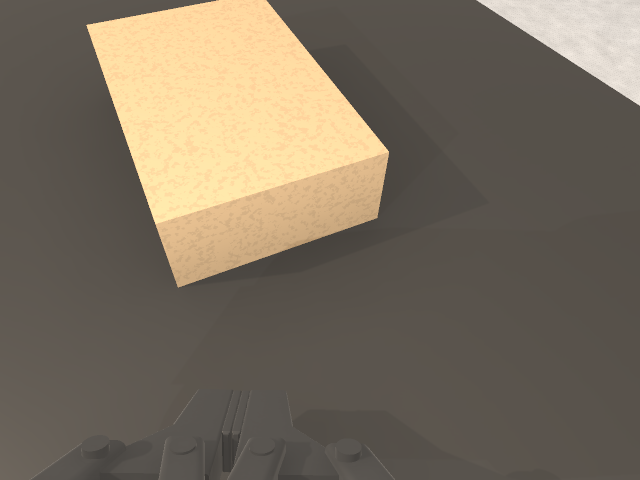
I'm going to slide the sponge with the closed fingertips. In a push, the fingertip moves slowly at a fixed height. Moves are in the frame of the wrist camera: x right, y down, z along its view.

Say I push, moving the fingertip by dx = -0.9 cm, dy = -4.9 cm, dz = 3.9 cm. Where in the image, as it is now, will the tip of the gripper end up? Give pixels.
[232, 201]

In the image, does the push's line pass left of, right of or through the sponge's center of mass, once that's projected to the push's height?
Through it

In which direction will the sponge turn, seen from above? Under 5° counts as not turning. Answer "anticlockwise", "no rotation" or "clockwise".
no rotation

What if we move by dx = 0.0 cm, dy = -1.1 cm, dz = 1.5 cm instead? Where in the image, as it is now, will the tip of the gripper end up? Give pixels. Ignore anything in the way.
[251, 346]

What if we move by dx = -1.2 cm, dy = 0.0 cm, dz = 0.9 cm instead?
[200, 395]
